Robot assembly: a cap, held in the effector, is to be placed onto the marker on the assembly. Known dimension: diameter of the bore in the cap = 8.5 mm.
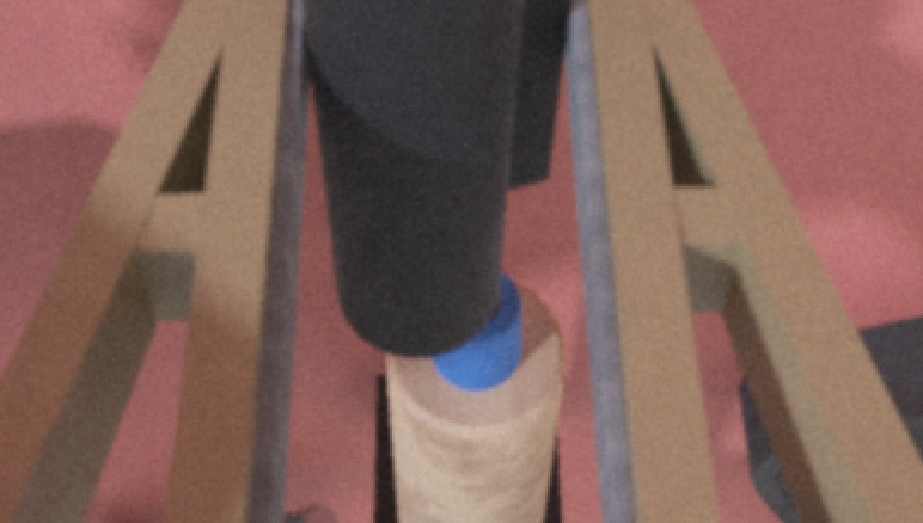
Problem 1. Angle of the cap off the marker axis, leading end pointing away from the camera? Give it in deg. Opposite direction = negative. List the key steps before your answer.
If it were straight, the cap would be seen about 29° from end-on
It's seen about 27° from end-on
Its rear end leans 29 - 27 = 2° closer to the camera, so its leading end points farther from the camera
Answer: 2

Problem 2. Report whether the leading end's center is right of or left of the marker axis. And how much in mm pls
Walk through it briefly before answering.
Leading end at (418, 284), marker at (479, 267)
Gap along the axis ≈ 8.4 mm
Pushed straight on, it lands at (420, 345)
Its miss has a component of 58.2 px left
Scale that way ≈ 14.48 px/mm
Offset = 58.2 / 14.48 = 4.0 mm
Answer: 4.0 mm left

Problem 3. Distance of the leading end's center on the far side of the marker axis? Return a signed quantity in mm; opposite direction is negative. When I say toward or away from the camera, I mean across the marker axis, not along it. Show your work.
Leading end at (418, 284), marker at (479, 267)
Gap along the axis ≈ 8.4 mm
Pushed straight on, it lands at (420, 345)
Its miss has a component of 77.5 px closer to the camera
Scale that way ≈ 12.94 px/mm
Offset = 77.5 / 12.94 = 6.0 mm
Answer: -6.0

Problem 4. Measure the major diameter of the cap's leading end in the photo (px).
163

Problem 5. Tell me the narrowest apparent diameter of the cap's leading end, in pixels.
146

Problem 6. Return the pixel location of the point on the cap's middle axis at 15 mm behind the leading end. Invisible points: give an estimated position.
(416, 158)

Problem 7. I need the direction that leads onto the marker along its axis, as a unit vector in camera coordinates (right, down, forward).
[-0.02, 0.61, 0.79]

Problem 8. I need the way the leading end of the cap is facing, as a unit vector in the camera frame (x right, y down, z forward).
[-0.03, 0.59, 0.81]

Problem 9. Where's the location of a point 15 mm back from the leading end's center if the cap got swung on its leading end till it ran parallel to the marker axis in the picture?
(413, 150)
